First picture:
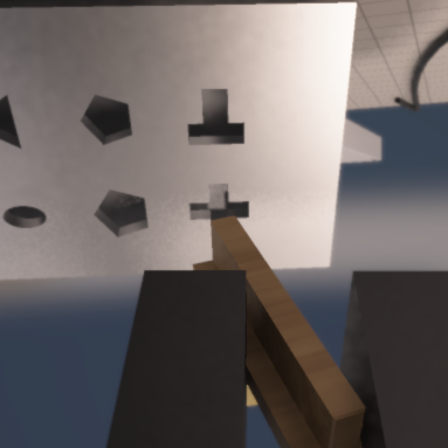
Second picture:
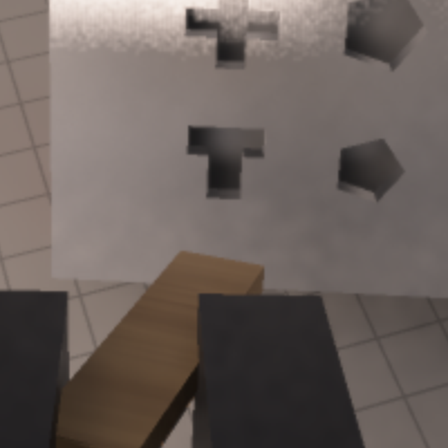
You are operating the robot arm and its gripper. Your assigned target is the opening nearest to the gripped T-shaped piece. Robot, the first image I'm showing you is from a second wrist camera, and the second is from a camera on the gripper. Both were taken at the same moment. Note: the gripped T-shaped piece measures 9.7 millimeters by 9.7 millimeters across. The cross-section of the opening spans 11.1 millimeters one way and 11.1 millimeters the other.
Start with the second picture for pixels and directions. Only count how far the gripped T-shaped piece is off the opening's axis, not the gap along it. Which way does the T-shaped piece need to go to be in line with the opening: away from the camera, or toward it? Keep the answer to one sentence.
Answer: It needs to go away from the camera.

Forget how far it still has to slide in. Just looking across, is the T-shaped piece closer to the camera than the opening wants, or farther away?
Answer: closer

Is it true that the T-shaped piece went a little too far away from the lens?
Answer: No

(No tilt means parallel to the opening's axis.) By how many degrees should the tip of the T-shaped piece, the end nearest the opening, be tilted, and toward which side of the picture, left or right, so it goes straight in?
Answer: 17° to the left

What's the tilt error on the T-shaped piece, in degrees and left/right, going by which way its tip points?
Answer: 17° right
